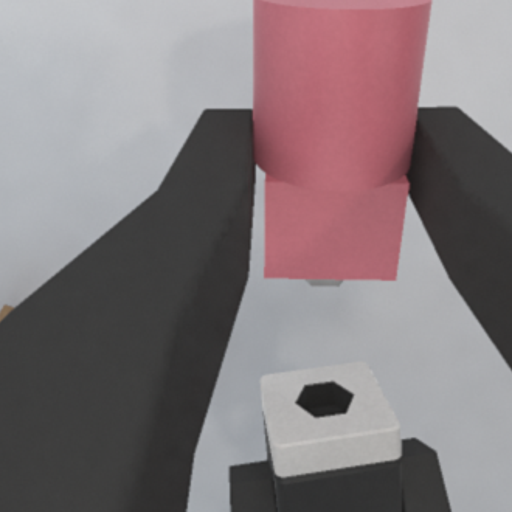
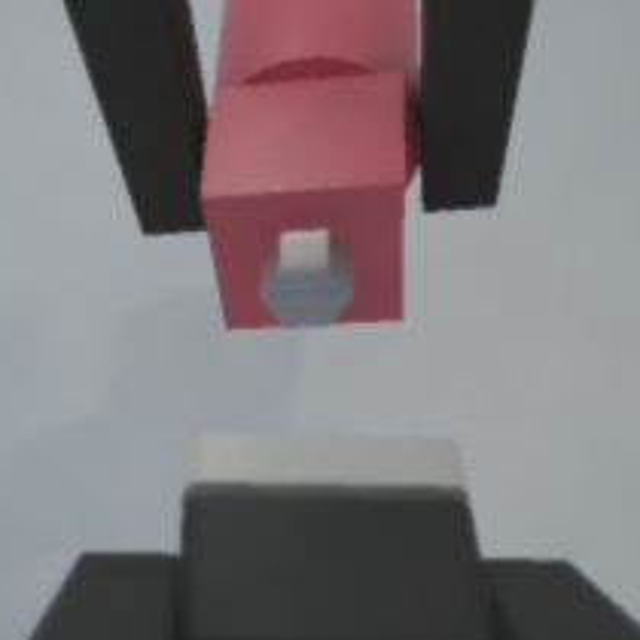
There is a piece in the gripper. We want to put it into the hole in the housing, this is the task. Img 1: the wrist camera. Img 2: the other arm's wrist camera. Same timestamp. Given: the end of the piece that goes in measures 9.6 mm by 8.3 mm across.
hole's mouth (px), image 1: [324, 398]
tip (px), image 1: [323, 272]
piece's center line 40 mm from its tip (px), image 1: [338, 36]
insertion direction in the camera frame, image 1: [0.08, 0.97, 0.24]
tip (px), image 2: [305, 300]
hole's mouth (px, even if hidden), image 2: [313, 524]
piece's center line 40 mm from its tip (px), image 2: [317, 51]
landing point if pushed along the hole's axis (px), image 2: [318, 486]
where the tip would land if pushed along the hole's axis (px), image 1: [331, 414]

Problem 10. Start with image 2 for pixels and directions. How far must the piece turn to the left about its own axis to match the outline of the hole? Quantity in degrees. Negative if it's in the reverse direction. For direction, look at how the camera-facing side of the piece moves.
-8

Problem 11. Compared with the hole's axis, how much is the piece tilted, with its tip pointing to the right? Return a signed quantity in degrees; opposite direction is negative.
-5

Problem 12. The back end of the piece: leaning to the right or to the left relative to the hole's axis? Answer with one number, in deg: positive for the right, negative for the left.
+5

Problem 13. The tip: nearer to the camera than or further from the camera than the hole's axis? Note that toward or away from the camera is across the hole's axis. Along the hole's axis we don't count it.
nearer

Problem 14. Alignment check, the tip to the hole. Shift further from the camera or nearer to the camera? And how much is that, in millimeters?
further, 4.6 mm

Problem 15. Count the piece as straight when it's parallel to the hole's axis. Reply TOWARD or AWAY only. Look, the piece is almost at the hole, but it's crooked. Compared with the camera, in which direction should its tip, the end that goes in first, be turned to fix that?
TOWARD

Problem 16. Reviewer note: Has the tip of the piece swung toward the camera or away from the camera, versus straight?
The tip has swung 12° away from the camera.

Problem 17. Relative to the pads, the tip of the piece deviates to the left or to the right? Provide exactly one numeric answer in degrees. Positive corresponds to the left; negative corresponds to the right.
+1

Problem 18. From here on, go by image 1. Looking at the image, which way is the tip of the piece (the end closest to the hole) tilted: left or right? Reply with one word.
left
